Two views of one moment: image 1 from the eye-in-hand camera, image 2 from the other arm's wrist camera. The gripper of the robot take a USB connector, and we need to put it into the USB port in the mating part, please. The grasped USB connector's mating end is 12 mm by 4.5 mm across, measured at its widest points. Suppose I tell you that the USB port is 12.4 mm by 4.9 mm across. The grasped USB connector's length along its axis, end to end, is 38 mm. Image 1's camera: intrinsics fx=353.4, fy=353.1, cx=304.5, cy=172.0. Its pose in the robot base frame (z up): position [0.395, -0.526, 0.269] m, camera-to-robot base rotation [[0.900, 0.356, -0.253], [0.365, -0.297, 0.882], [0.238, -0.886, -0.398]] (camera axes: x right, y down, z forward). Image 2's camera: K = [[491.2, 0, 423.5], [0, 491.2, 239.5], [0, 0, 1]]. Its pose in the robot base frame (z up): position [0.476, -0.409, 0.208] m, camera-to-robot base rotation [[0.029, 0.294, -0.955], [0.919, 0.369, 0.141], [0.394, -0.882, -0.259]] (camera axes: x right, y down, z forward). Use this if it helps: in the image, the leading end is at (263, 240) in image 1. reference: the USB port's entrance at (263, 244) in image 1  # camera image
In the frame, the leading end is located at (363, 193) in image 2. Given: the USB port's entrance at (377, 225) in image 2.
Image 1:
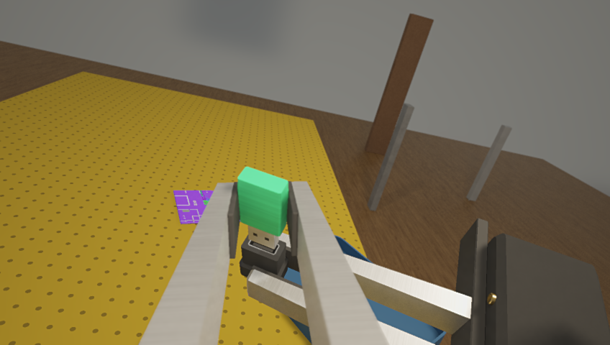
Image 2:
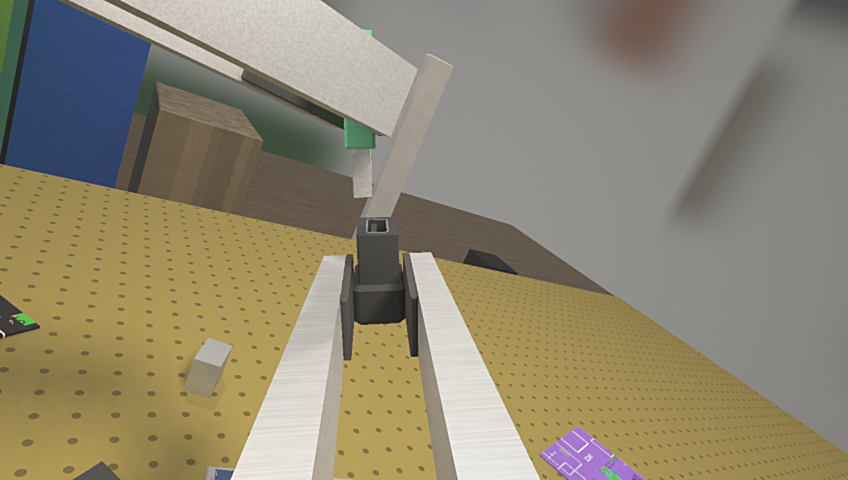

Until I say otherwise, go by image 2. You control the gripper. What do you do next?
Move the USB connector 3.3 mm right and 1.6 mm away from the camera. Then slide it straight in.
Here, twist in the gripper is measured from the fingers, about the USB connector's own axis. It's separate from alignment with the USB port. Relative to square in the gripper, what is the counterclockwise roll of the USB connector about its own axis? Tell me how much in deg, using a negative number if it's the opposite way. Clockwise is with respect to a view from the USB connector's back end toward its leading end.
-27
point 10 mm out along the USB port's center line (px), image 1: (263, 231)
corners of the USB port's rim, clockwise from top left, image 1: (253, 235), (278, 245), (274, 254), (248, 244)
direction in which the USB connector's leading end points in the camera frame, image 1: [-0.08, 0.69, 0.72]
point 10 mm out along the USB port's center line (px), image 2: (376, 188)
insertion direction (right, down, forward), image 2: [0.00, 0.96, 0.29]
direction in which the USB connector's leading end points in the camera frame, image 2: [0.00, 0.96, 0.30]
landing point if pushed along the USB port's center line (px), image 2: (364, 227)
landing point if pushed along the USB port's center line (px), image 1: (263, 251)
